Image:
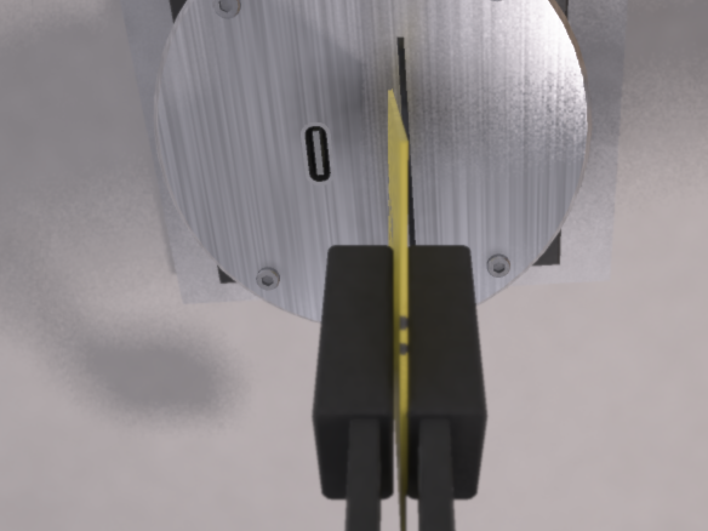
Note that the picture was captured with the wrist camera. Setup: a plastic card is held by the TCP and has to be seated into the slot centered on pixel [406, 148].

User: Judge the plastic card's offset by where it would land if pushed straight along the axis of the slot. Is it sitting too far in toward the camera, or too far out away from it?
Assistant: Too far out away from it
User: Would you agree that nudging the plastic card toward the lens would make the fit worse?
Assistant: No
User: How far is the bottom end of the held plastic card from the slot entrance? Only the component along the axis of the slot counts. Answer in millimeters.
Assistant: 21 mm
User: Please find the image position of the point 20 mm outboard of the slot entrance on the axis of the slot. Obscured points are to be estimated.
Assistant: (407, 175)
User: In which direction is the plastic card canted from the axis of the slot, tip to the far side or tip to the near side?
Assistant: far side
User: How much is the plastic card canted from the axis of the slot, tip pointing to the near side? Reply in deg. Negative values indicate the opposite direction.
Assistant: -9
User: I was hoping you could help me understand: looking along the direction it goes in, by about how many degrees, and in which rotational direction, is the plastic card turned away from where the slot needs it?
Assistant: 4° clockwise
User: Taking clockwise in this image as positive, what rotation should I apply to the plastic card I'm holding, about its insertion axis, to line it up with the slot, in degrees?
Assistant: -4°
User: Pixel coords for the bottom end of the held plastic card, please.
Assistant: (390, 207)
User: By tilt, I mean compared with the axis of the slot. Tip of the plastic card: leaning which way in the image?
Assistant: Left
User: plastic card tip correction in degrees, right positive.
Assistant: 2
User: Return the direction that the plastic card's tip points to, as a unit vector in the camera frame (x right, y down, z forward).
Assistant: [-0.03, -0.29, 0.96]
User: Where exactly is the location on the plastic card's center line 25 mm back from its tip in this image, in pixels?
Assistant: (392, 234)
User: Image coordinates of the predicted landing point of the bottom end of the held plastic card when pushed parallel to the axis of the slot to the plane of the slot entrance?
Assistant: (391, 177)
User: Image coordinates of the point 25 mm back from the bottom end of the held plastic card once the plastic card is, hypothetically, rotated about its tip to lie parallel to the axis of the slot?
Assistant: (389, 252)
